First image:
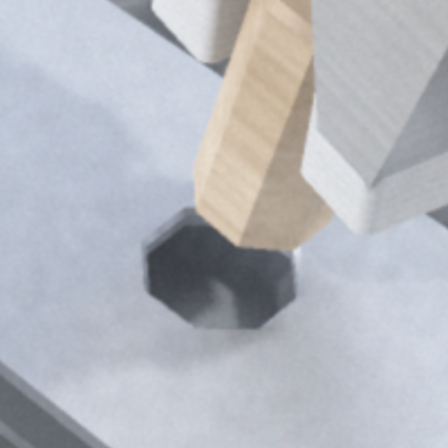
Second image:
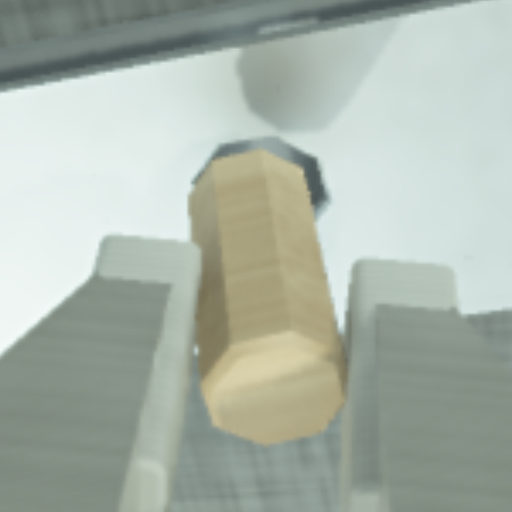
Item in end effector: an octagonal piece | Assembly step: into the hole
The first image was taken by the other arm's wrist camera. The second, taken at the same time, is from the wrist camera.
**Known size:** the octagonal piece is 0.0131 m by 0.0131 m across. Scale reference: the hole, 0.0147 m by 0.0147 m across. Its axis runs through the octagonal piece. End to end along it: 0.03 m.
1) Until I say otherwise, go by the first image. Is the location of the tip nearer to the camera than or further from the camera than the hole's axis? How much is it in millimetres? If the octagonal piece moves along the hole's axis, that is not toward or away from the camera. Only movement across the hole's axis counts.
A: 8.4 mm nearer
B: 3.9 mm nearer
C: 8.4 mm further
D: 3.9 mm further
D
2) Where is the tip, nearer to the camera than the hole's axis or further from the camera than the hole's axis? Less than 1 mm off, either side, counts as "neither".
Further
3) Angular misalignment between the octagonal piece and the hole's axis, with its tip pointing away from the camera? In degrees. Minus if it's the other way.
+4
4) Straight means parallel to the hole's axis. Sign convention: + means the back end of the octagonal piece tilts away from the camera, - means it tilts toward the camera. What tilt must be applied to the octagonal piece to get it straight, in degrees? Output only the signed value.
+4
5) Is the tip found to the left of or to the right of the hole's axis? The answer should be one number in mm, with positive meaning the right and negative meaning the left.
+2.2
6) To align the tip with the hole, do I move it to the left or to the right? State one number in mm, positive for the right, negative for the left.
-2.2
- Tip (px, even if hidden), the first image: (259, 199)
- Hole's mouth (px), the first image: (222, 267)
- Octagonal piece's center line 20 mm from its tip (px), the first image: (313, 63)
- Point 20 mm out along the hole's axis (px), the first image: (251, 122)
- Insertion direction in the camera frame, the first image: [-0.01, 0.59, 0.80]
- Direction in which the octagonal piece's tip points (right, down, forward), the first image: [-0.09, 0.52, 0.85]
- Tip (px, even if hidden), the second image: (249, 196)
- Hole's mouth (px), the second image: (261, 192)
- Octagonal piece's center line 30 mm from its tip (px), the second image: (278, 397)
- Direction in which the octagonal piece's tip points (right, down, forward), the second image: [-0.06, -0.48, 0.87]
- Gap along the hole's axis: 6.2 mm
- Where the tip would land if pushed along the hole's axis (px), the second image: (251, 162)
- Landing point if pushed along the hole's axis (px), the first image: (250, 242)
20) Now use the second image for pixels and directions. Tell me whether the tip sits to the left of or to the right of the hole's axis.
Left
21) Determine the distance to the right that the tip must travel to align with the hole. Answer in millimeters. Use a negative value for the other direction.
+1.4
